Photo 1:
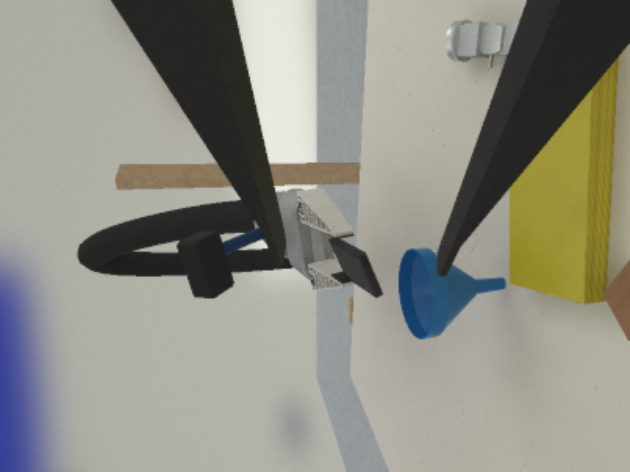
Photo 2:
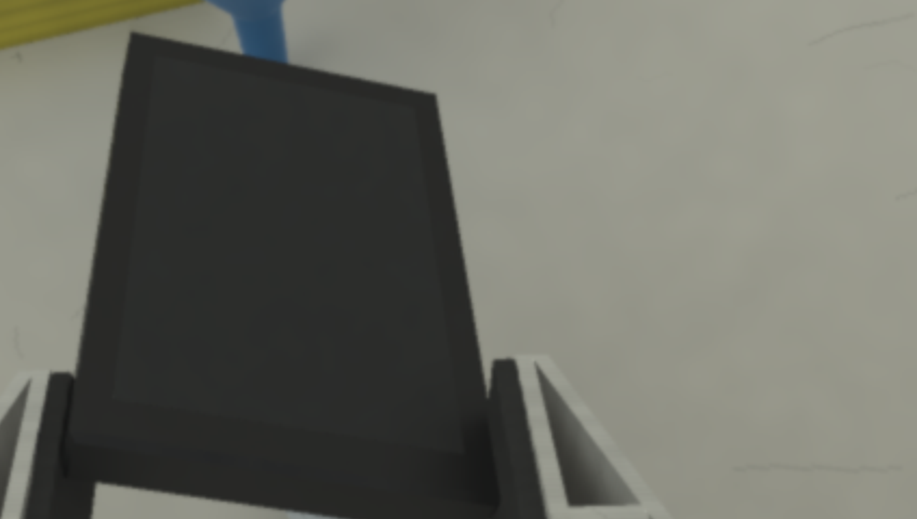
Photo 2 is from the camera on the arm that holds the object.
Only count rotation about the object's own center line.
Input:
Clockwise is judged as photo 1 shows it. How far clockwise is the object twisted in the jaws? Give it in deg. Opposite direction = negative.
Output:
-17
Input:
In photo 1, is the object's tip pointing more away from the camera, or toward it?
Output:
toward
